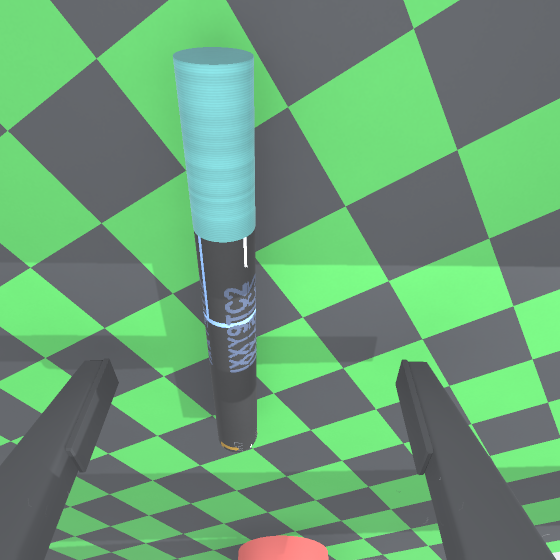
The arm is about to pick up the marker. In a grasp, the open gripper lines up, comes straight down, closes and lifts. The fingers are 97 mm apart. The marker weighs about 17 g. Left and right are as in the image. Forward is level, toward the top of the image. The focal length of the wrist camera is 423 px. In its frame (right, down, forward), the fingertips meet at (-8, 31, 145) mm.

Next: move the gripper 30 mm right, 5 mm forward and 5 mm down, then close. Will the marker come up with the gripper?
Yes

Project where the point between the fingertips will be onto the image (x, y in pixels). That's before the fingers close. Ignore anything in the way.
(344, 351)
